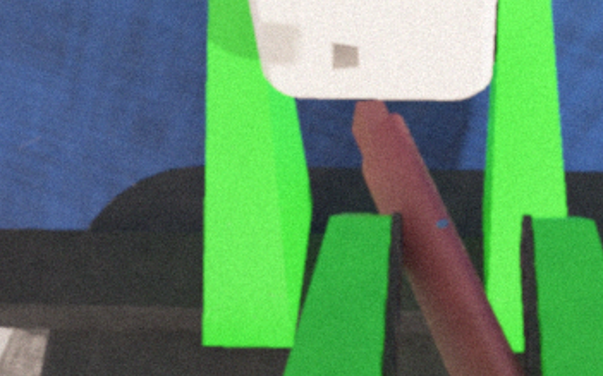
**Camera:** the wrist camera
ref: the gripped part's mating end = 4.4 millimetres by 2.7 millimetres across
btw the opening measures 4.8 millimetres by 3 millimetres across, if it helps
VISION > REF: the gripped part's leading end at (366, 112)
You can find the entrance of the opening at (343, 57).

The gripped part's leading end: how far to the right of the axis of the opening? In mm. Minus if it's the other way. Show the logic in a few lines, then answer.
Tip at (366, 112), opening at (343, 57)
Gap along the axis ≈ 7.6 mm
Pushed straight in, it lands at (371, 48)
Its miss has a component of 27.1 px right
Scale that way ≈ 9.8 px/mm
Offset = 27.1 / 9.8 = 2.8 mm
Final answer: 2.8

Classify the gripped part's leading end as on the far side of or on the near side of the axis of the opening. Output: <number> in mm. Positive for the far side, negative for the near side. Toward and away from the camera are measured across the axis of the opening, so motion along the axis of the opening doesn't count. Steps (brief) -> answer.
Tip at (366, 112), opening at (343, 57)
Gap along the axis ≈ 7.6 mm
Pushed straight in, it lands at (371, 48)
Its miss has a component of 10.7 px to the near side
Scale that way ≈ 6.01 px/mm
Offset = 10.7 / 6.01 = 1.8 mm
Final answer: -1.8

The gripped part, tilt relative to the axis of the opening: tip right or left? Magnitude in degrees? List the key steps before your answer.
Tip at (366, 112)
20 mm back along its center line: (452, 300)
If it were straight, that would be at (350, 317)
The difference has a component of 100.6 px right
At about 12.03 px/mm, that's 100.6 / 12.03 = 8.4 mm
Its back end leans asin(8.4 / 20) = 25° that way, so its tip points left
Final answer: 25° left
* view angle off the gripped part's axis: 59°
